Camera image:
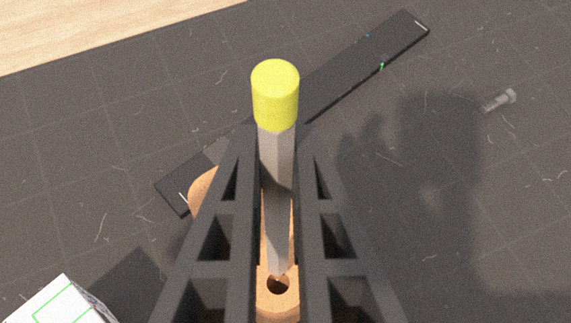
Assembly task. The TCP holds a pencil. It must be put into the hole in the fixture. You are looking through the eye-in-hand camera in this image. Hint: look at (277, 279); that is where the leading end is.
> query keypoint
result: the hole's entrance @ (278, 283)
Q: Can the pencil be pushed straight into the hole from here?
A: Yes. It's lined up and straight, so guide it straight in.

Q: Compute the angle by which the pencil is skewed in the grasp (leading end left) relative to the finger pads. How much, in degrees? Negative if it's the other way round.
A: 0

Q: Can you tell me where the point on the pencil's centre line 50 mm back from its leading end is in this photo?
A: (277, 233)

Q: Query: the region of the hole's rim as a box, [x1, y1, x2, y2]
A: [266, 271, 289, 294]

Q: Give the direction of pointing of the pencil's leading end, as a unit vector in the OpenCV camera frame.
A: [-0.02, 0.47, 0.88]

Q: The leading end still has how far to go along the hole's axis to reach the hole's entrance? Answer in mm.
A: Can't tell exactly from nearly end-on: roughly 0 to 18 mm. A side view would help.

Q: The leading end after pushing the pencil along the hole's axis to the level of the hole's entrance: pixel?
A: (277, 282)

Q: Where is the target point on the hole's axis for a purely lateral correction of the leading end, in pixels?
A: (278, 280)
